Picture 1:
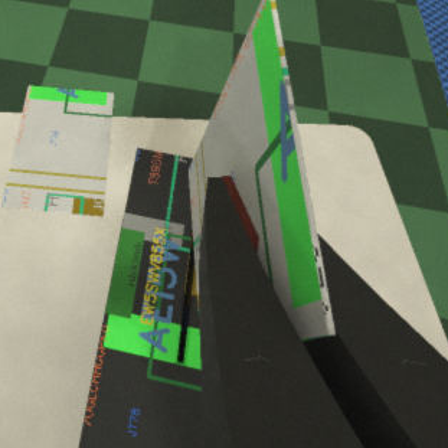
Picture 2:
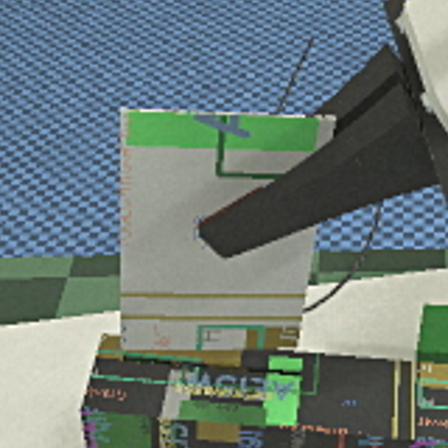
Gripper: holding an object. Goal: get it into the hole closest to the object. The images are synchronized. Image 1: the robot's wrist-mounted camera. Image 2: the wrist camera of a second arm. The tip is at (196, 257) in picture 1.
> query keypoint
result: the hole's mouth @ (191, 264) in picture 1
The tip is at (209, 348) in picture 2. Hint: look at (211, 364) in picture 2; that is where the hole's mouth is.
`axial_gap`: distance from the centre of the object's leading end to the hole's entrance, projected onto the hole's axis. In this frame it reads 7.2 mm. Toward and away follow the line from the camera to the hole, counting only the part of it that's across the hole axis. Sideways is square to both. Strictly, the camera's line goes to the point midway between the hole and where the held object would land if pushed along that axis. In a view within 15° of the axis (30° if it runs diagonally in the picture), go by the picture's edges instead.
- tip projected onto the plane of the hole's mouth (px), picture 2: (210, 364)
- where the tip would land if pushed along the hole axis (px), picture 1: (192, 263)
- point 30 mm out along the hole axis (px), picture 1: (211, 232)
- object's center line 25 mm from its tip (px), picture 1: (212, 235)
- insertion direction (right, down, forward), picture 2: [-0.07, 0.68, 0.73]
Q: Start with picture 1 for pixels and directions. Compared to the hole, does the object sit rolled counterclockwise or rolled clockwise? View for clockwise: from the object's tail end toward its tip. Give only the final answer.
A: counterclockwise
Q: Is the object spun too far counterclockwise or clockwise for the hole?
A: Counterclockwise
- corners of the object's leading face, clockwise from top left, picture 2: (124, 347), (292, 347), (292, 349), (124, 349)
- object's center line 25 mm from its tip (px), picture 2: (214, 289)
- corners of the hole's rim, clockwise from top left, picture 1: (198, 183), (204, 184), (184, 361), (177, 359)
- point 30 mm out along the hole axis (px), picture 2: (209, 294)
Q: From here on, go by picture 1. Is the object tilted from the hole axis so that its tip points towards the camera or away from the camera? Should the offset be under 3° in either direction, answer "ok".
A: away
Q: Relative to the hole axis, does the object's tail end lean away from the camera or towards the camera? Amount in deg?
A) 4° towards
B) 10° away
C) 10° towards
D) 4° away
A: A
